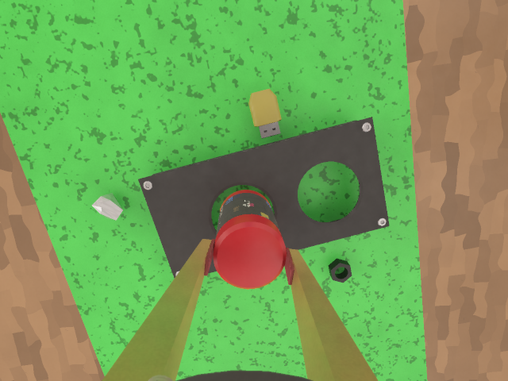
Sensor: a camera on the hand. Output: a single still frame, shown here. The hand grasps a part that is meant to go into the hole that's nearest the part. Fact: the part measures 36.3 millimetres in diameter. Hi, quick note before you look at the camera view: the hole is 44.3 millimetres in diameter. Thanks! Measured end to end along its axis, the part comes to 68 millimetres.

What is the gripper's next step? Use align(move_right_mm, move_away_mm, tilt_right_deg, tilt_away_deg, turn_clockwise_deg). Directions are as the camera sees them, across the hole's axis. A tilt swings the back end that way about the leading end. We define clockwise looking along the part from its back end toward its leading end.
align(-2.1, 1.8, -1, 0, 0)
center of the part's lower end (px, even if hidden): (245, 214)
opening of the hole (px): (243, 215)
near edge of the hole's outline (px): (241, 185)
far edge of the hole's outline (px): (244, 245)
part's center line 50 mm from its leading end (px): (248, 243)
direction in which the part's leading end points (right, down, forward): [-0.07, -0.26, 0.96]
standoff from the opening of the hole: 2.3 mm
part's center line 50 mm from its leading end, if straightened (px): (247, 243)
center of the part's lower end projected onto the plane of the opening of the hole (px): (245, 213)
